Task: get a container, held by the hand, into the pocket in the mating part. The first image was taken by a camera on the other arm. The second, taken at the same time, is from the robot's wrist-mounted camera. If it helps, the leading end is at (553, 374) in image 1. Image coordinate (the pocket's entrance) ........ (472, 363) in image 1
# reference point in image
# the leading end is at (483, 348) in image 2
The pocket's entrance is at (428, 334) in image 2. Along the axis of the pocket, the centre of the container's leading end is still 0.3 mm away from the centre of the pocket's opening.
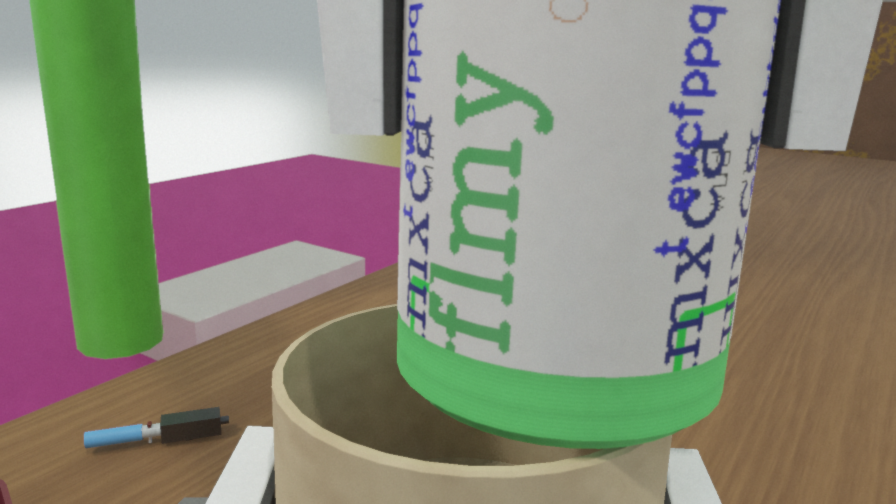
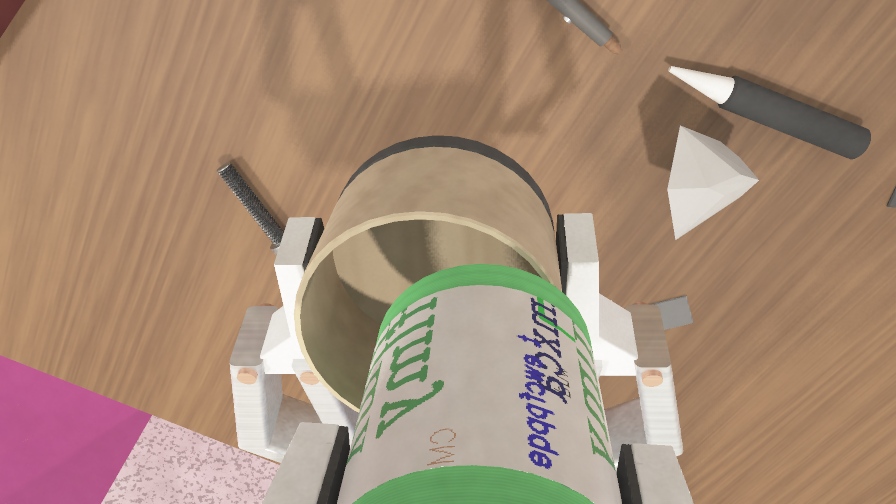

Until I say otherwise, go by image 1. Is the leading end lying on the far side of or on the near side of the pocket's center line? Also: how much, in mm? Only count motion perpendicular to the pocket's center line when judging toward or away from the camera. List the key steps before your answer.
Image 1: leading end at (553, 374), pocket at (472, 363)
Image 2: leading end at (483, 348), pocket at (428, 334)
Let g be the gap along the axis, d the offset away from image 1's camera, and s the offset to the right in image 1
s ≈ 10.2 mm
In image 1 it looks -0.9 mm out along the axis: 0.91 g + 0.41 d - 0.02 s = -0.9
In image 2 it looks 1.0 mm out along the axis: 0.61 g - 0.79 d - 0.1 s = 1.0
Solving: g = 0.3 mm, d = -2.3 mm
Answer: 2.3 mm to the near side
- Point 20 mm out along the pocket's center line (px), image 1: (478, 209)
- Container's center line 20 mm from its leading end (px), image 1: (566, 215)
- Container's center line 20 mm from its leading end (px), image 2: (481, 426)
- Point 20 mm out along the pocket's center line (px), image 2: (416, 410)
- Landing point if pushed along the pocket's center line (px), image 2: (483, 347)
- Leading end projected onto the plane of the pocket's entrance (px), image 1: (553, 376)
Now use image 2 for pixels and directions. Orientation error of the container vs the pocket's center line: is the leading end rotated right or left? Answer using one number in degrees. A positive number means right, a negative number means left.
0
